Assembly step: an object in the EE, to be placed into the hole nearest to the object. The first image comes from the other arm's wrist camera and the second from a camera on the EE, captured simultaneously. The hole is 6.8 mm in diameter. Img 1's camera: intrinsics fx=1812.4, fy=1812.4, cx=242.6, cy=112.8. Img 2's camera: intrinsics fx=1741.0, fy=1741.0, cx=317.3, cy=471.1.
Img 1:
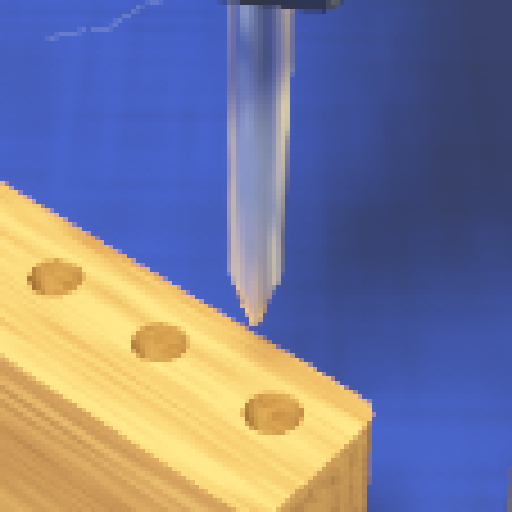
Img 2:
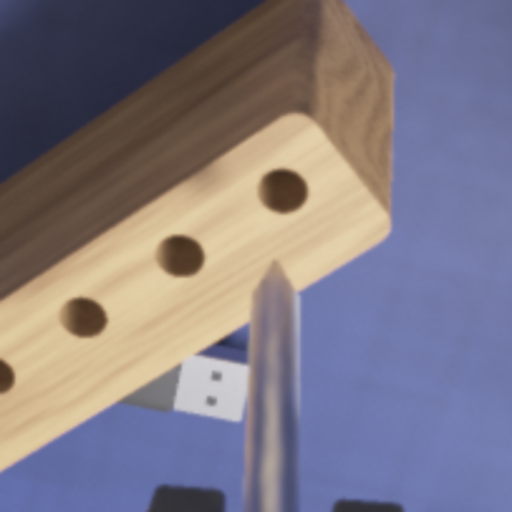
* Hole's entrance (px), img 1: (273, 413)
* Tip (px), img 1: (254, 324)
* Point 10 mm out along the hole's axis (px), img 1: (274, 349)
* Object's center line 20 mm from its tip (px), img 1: (257, 188)
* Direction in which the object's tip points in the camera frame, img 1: [-0.01, 0.76, 0.65]
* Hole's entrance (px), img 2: (282, 191)
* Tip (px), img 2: (275, 262)
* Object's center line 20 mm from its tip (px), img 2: (274, 353)
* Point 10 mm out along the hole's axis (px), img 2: (278, 229)
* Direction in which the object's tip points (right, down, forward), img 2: [-0.01, -0.62, 0.79]
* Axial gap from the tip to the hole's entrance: 14 mm
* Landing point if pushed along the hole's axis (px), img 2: (282, 205)
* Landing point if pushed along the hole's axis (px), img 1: (254, 416)

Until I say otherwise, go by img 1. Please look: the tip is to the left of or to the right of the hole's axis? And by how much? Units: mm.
2 mm left

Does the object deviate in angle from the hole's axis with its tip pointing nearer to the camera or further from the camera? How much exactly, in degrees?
3 degrees further
